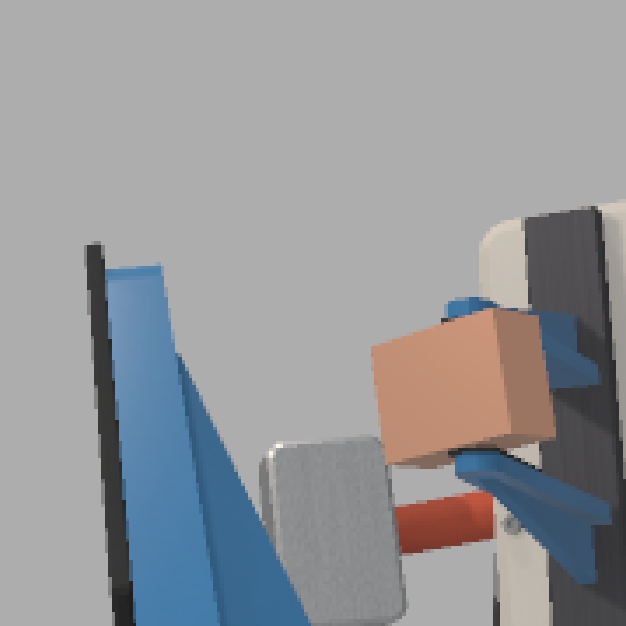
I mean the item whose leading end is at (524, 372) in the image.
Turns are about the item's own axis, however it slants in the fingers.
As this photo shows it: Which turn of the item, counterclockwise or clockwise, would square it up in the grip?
Clockwise
